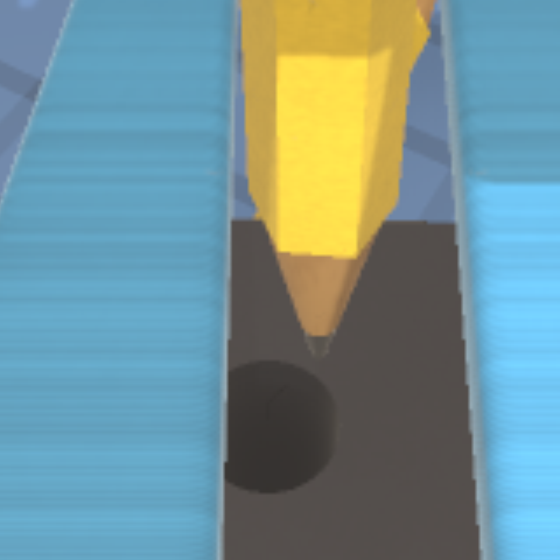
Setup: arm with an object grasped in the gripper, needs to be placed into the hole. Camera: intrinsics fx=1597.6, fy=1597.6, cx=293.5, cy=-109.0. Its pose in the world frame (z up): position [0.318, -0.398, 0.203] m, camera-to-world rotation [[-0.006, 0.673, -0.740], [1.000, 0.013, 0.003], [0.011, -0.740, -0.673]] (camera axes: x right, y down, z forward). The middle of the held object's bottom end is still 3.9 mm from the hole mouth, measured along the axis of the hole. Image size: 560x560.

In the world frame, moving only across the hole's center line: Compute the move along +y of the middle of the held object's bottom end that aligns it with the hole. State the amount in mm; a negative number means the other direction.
-4.1
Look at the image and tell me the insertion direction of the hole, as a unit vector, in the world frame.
[0.00, 0.00, -1.00]
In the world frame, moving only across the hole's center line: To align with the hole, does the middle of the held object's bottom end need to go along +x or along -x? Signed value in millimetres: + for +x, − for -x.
4.4
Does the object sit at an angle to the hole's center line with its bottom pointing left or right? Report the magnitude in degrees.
1 degree right
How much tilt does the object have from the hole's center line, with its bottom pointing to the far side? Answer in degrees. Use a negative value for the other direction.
7
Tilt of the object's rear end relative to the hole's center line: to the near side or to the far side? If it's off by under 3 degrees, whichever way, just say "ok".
near side
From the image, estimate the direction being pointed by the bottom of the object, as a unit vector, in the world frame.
[-0.11, 0.01, -0.99]
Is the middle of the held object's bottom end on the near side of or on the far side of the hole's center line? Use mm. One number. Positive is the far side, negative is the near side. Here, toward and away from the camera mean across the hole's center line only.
4.4
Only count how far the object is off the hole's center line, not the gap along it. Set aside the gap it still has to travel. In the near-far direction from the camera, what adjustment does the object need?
Move it nearer the camera.
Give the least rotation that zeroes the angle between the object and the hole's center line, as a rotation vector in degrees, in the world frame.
[-1, -7, 0]
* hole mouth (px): [268, 424]
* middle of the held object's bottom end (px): [318, 352]
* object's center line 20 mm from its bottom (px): [321, 232]
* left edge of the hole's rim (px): [196, 423]
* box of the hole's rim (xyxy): [196, 360, 339, 492]
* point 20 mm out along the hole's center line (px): [268, 286]
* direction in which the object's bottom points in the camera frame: [0.00, 0.66, 0.75]
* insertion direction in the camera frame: [-0.01, 0.74, 0.67]
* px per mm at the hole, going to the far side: 11.1
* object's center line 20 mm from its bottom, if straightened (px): [324, 206]
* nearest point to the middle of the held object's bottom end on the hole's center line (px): [268, 399]
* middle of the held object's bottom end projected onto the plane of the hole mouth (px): [317, 377]
